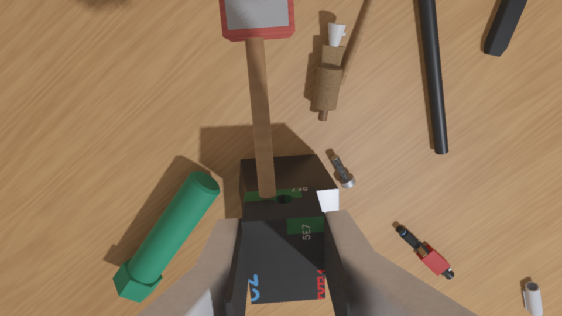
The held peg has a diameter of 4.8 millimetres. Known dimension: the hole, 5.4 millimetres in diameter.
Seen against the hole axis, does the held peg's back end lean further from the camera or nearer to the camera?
further
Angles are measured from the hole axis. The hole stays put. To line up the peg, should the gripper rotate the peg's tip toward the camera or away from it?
Rotate the tip 7° away from the camera.
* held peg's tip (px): x=267, y=196
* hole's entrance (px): x=283, y=199
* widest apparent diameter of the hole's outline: 19 px
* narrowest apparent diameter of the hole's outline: 9 px
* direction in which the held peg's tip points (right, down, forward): [0.07, 0.96, 0.26]
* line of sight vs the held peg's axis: 69 deg
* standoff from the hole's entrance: 1 mm
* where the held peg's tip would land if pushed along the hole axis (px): x=268, y=200
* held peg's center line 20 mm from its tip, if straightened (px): x=261, y=130
